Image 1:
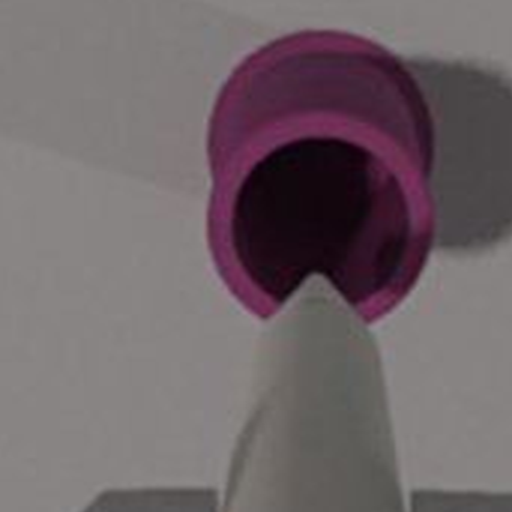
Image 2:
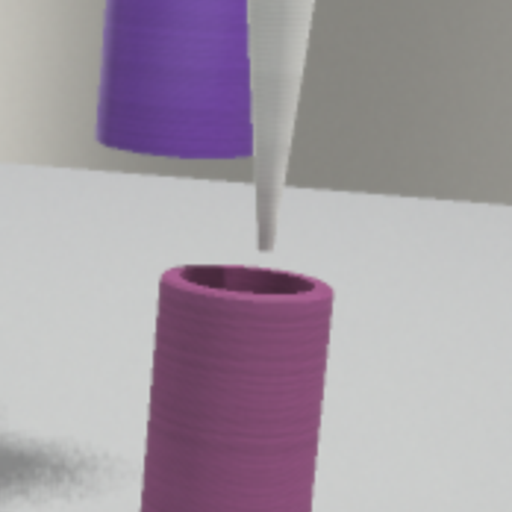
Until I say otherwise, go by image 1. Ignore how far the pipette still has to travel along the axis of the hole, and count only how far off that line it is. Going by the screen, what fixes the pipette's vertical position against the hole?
Bring it higher
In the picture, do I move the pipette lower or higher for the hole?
Move it higher in the picture.
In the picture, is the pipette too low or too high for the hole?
It's too low in the picture.
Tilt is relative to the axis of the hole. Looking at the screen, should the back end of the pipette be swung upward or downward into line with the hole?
downward
